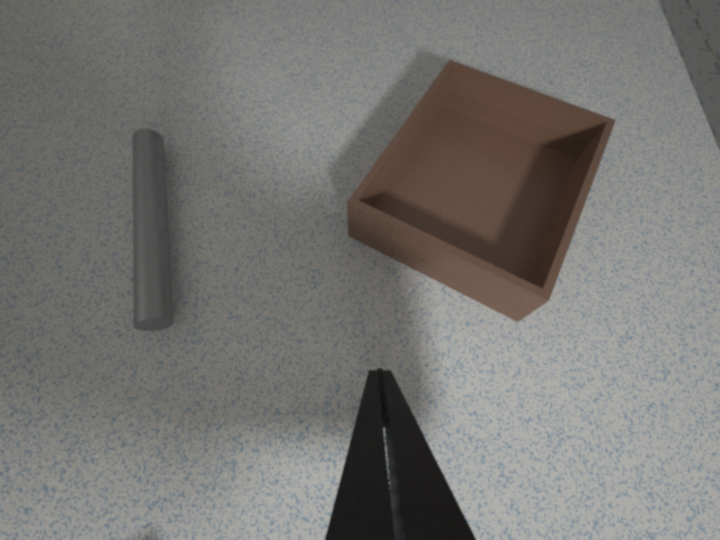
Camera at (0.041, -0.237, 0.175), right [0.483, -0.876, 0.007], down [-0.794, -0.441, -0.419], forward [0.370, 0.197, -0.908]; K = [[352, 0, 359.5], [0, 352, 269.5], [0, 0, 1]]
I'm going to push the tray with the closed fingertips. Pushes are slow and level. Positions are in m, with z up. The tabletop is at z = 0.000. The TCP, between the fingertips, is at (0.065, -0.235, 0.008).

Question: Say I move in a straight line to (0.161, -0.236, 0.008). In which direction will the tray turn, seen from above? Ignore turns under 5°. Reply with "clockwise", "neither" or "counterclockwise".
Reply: neither

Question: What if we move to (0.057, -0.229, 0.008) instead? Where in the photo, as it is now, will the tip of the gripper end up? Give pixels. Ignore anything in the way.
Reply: (358, 388)

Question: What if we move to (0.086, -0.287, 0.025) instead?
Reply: (517, 389)

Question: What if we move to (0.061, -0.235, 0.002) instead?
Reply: (374, 389)

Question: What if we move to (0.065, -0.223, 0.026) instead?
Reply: (355, 358)

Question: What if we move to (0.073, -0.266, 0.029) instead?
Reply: (460, 393)
